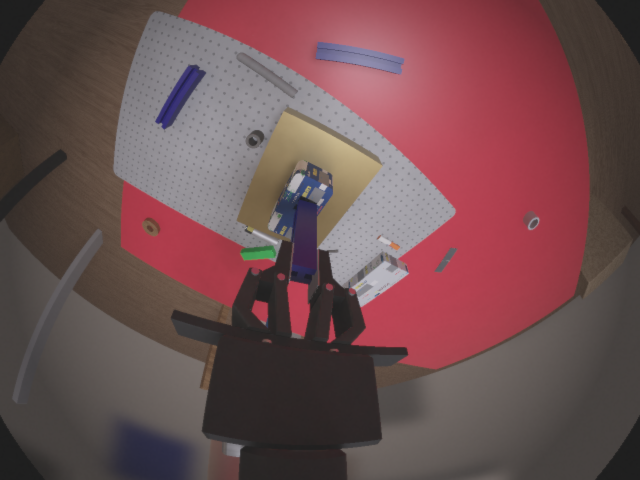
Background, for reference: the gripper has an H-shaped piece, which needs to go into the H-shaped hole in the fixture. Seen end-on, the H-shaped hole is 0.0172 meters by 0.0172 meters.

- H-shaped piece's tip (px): (305, 209)
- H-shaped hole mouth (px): (305, 206)
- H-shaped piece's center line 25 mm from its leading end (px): (304, 225)
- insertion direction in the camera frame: [0.03, -0.68, 0.73]
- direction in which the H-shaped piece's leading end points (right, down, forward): [-0.01, -0.65, 0.76]
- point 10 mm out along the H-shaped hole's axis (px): (304, 212)
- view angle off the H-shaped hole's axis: 35.2 degrees
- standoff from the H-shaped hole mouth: 11.7 mm
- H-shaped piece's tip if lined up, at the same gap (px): (304, 213)
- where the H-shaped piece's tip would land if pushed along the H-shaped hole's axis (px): (306, 202)

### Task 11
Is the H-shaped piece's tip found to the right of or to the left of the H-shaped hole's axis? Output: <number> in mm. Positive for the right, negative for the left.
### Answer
0.6

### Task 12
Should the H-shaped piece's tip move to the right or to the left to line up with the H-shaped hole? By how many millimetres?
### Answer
0.6 mm left

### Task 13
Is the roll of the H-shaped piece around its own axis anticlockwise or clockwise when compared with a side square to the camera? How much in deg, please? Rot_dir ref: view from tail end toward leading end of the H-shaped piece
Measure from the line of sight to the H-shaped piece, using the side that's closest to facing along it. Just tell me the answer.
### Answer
13.4 degrees clockwise

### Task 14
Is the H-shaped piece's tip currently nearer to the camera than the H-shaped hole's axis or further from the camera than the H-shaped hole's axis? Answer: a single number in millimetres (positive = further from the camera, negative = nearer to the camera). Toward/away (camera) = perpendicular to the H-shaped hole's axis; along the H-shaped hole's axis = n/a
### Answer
-5.1

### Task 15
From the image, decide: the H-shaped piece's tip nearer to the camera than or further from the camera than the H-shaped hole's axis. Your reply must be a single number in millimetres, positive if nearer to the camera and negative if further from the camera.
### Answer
5.1

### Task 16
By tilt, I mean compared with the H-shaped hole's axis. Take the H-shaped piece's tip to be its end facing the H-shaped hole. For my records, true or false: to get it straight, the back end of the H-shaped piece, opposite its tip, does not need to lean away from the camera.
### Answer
False

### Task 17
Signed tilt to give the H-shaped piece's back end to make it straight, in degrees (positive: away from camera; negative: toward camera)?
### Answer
+2.6°
